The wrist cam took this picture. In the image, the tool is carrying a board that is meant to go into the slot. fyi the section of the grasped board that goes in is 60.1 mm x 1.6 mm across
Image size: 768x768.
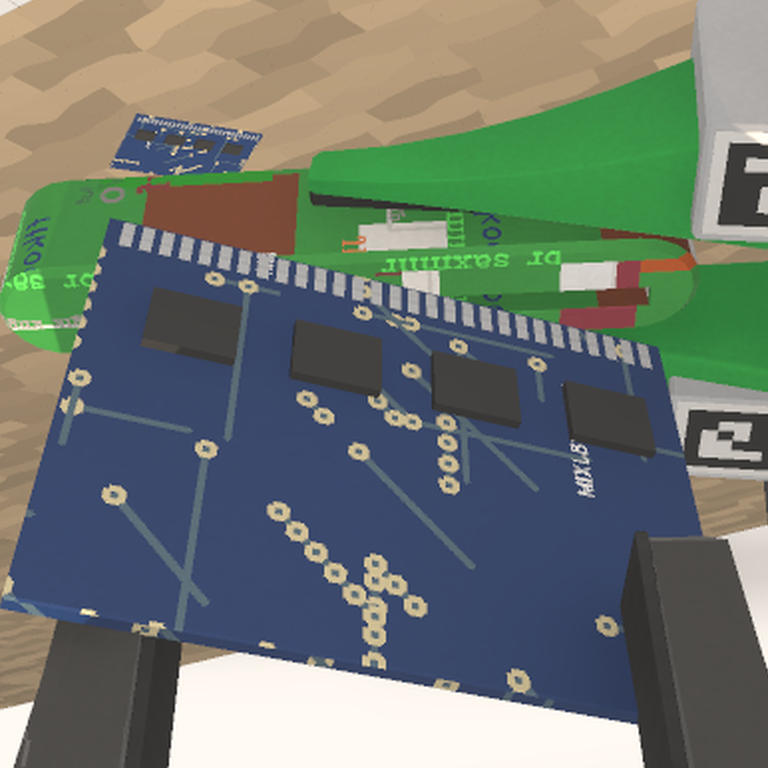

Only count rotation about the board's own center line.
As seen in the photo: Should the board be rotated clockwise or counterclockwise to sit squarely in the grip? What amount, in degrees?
18.0° counterclockwise
